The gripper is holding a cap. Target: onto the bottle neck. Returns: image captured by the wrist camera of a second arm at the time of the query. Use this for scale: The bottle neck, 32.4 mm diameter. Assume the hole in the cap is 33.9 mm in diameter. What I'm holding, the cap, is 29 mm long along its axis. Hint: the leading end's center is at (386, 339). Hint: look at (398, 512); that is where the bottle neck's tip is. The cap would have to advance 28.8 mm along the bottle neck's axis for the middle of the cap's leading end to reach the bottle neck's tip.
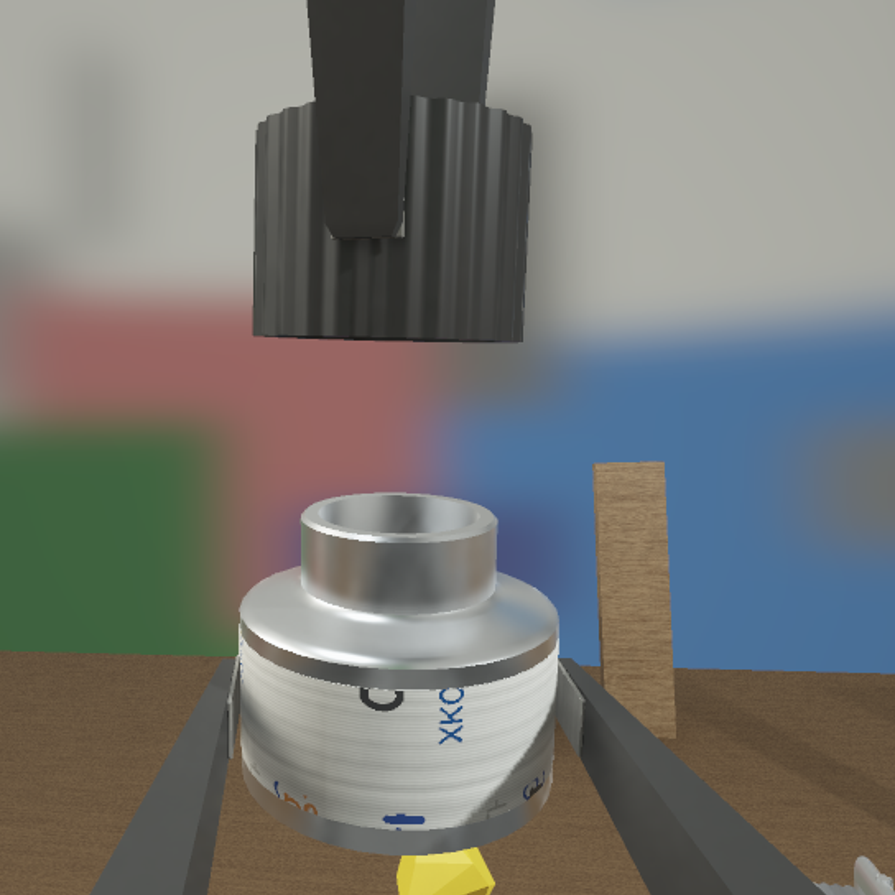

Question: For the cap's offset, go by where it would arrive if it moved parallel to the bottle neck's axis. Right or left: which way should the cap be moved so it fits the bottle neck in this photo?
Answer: right
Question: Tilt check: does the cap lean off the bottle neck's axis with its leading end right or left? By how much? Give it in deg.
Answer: Left, 1 deg
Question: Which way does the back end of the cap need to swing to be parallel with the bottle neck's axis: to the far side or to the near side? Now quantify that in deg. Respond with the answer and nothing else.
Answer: Near side, 3 deg
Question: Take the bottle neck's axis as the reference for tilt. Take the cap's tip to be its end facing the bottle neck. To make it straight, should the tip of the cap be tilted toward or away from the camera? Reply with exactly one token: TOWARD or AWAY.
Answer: AWAY
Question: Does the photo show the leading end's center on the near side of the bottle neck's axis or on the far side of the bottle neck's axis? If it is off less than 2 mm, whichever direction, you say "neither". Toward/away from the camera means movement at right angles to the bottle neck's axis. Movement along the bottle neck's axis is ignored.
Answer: Near side
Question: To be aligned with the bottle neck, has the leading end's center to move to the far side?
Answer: Yes
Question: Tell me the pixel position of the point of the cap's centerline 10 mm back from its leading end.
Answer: (388, 271)
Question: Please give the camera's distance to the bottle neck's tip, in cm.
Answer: 14.0 cm
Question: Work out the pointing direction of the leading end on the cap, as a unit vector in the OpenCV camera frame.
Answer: [-0.02, 0.99, 0.10]
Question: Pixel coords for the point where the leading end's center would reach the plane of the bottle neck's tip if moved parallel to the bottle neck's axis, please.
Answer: (383, 527)
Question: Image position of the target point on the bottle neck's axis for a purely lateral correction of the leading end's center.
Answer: (400, 337)
